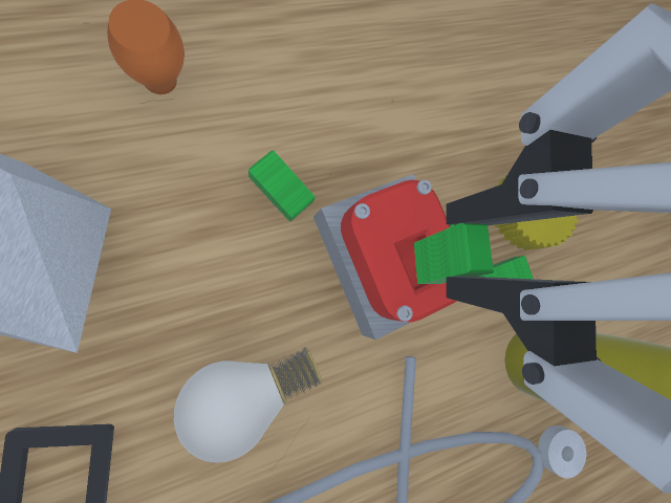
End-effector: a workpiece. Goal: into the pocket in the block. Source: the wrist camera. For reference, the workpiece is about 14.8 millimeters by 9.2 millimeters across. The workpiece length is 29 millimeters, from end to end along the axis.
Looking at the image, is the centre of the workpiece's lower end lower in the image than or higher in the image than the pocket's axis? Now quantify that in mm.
1.1 mm lower
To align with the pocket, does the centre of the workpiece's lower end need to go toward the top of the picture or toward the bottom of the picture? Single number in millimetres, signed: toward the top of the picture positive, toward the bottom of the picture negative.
1.1
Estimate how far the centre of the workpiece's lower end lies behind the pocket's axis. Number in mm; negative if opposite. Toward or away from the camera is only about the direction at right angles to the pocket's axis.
-5.4
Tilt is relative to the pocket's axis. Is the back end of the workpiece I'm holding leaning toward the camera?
No.
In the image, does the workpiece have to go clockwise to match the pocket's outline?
No.
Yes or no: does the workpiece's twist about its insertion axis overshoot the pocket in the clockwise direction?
Yes
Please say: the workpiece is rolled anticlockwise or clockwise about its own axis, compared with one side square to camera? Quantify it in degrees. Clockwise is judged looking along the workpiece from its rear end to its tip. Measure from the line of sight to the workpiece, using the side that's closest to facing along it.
15° clockwise
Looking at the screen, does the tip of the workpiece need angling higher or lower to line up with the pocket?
Higher
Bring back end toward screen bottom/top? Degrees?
Toward screen bottom, 4°
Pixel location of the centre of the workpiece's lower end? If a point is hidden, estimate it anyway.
[425, 263]
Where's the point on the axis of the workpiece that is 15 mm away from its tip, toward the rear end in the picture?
[450, 256]
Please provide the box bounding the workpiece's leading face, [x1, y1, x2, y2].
[415, 245, 436, 282]
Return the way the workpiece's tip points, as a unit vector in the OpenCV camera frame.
[-0.31, 0.21, 0.93]
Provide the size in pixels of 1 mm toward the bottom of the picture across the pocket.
2.5
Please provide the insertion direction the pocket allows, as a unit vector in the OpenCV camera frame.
[-0.24, 0.12, 0.96]
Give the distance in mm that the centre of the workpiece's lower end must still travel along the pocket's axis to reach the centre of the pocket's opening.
13.2 mm
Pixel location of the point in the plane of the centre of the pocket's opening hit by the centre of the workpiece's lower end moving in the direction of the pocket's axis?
[410, 266]
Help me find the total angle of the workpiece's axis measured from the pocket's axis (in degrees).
7
